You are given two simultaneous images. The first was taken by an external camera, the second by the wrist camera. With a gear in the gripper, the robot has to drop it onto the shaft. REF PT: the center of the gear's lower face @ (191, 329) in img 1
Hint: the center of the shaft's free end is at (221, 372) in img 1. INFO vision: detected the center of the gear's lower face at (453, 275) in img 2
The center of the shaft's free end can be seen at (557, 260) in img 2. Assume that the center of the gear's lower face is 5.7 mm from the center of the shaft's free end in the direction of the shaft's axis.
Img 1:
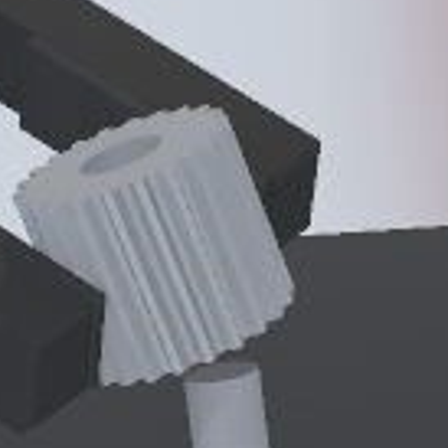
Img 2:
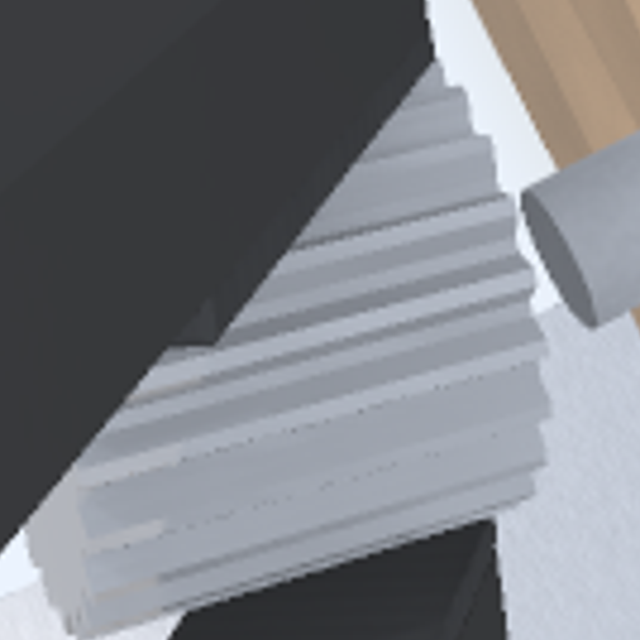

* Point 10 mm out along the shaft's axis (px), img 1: (210, 287)
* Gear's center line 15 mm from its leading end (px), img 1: (144, 213)
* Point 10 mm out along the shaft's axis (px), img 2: (389, 348)
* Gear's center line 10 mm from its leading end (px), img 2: (267, 324)
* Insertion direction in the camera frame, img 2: [0.85, -0.43, 0.31]
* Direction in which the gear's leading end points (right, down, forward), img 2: [0.88, -0.20, 0.44]
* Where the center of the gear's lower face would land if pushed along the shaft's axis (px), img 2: (549, 225)
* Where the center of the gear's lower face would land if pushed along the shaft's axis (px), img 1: (197, 377)

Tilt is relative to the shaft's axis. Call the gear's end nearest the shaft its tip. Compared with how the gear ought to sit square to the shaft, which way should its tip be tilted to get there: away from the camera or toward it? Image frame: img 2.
Toward it

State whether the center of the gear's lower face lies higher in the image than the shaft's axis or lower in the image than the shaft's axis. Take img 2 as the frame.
Higher

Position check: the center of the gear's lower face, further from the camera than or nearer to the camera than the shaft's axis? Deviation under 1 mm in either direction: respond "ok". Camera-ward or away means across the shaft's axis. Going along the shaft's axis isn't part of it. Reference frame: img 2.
Nearer

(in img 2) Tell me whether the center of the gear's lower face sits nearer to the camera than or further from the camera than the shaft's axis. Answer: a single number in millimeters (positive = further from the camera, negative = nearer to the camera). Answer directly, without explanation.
-2.1

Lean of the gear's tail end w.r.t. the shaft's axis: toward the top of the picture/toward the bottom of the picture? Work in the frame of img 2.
Up

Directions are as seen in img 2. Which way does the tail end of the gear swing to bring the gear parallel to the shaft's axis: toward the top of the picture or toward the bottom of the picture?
Down

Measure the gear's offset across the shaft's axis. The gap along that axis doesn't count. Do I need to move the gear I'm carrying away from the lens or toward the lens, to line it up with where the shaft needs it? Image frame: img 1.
I need to move it away from the lens.

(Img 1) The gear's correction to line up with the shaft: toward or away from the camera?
Away

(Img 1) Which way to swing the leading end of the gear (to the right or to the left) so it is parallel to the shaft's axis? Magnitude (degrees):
13.2° left
